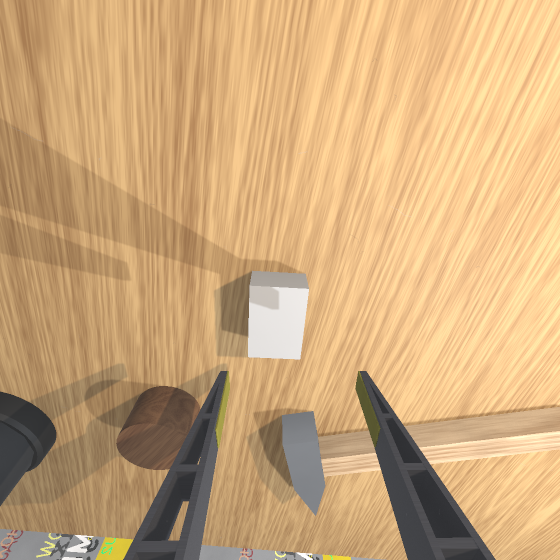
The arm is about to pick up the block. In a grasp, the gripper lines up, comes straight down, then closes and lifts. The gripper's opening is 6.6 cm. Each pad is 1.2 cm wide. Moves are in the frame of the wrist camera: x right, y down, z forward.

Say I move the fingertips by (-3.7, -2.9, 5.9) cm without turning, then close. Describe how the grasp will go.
A finger hits the block on the way in.
